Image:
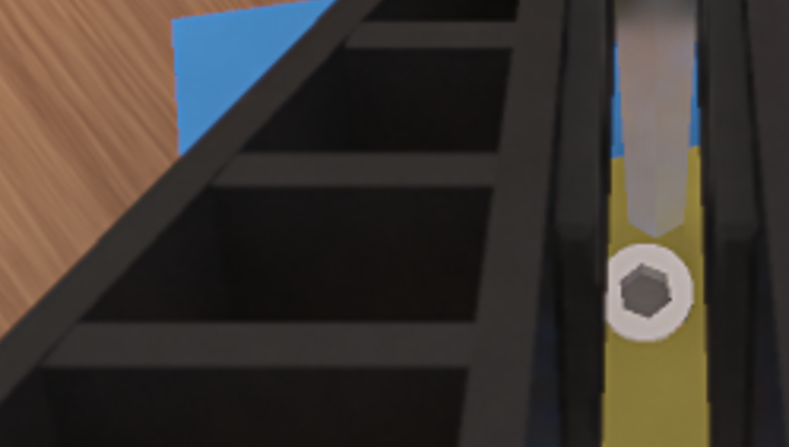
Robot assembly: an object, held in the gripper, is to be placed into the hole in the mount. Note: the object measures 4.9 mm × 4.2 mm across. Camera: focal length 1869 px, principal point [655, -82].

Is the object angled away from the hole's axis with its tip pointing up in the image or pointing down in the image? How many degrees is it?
2 degrees down
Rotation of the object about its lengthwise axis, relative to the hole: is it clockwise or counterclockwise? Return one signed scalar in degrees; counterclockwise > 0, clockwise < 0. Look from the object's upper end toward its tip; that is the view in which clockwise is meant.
-8
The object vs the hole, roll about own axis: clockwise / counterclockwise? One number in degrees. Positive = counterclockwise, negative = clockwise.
-8
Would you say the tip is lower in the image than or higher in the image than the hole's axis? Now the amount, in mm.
0.1 mm higher
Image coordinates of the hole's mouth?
[645, 291]
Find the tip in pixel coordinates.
[656, 207]
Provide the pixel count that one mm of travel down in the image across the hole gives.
10.5
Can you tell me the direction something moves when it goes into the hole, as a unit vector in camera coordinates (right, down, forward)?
[0.00, 0.35, 0.94]
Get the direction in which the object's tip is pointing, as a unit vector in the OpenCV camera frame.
[0.00, 0.38, 0.92]
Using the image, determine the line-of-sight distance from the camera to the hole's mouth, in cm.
18.4 cm
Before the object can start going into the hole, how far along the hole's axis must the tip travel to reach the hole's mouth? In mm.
Unclear when looking along the axis: probably 35 to 54 mm. A side view would settle it.
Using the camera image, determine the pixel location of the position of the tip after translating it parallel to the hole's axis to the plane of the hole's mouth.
[656, 290]
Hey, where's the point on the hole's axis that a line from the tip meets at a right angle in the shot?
[642, 208]
